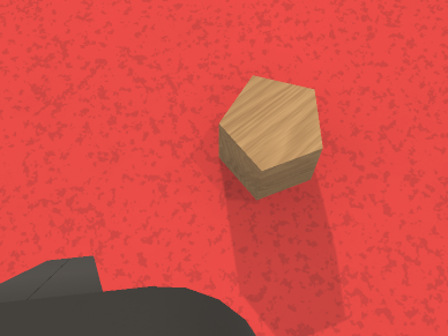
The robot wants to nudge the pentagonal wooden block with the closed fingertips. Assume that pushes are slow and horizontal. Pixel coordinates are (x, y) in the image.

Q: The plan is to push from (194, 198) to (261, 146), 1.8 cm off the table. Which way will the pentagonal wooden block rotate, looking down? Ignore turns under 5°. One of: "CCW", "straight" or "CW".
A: straight
